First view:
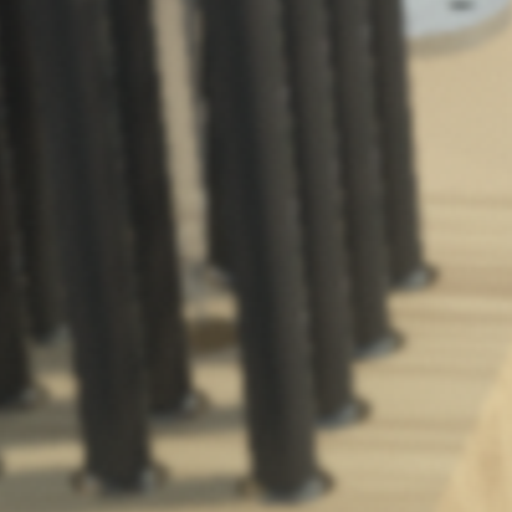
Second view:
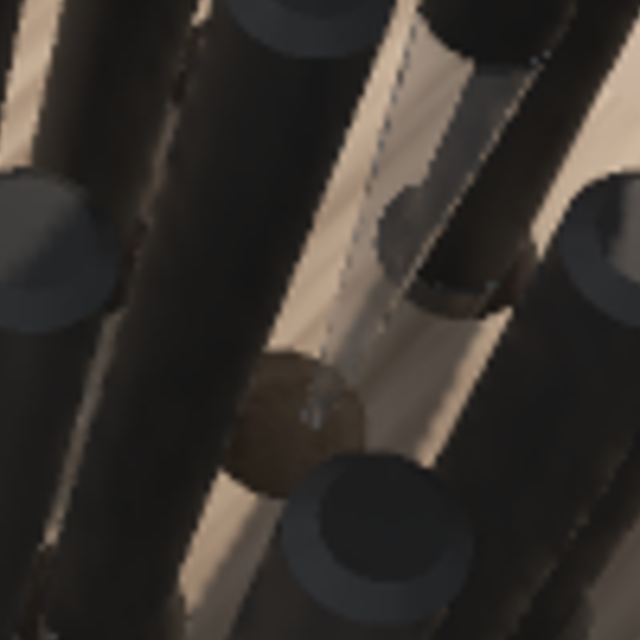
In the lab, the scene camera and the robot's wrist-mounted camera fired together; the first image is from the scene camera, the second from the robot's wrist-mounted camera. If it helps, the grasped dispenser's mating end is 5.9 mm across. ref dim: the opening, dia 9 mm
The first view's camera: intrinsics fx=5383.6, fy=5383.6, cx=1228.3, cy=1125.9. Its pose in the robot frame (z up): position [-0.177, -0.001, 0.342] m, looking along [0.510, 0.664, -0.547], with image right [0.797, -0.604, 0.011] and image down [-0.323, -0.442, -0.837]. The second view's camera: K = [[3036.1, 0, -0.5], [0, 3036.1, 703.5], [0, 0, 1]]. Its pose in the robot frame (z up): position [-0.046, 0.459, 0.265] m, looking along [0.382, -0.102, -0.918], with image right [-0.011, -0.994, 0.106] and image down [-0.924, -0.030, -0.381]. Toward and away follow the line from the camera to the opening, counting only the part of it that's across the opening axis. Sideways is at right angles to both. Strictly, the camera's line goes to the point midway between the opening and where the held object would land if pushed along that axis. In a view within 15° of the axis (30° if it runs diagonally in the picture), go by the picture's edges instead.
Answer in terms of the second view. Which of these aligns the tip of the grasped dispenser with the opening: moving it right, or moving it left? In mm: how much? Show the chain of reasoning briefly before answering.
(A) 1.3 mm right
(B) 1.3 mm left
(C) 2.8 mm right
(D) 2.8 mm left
Bottom at (314, 418), opening at (284, 423)
Gap along the axis ≈ 1.8 mm
Pushed straight in, it lands at (307, 434)
Its miss has a component of 25.4 px right
Scale that way ≈ 18.97 px/mm
Offset = 25.4 / 18.97 = 1.3 mm
Answer: B
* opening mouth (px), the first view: (201, 335)
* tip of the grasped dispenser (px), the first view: (200, 323)
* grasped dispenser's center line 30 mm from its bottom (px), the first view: (169, 20)
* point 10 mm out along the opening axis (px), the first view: (191, 236)
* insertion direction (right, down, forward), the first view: [-0.01, 0.84, 0.55]
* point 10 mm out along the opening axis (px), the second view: (322, 330)
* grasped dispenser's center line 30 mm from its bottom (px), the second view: (454, 93)
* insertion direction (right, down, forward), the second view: [-0.11, 0.38, 0.92]
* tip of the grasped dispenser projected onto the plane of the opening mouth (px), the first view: (202, 340)
